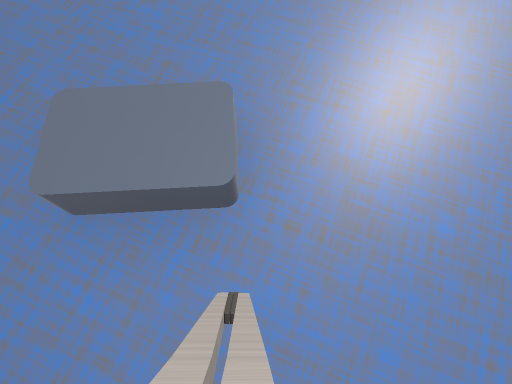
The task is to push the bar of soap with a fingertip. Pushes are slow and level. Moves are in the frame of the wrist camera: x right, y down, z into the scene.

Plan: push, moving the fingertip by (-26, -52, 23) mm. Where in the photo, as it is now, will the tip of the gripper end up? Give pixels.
(179, 162)

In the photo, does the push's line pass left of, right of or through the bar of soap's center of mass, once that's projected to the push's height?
Right of it

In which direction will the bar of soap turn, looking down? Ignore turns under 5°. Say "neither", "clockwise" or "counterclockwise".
counterclockwise
